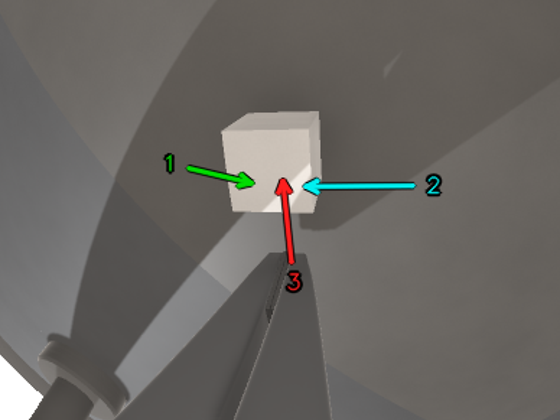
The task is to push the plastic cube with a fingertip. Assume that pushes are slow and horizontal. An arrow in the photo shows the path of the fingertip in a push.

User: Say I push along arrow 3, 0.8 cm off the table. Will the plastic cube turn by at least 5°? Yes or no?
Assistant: No
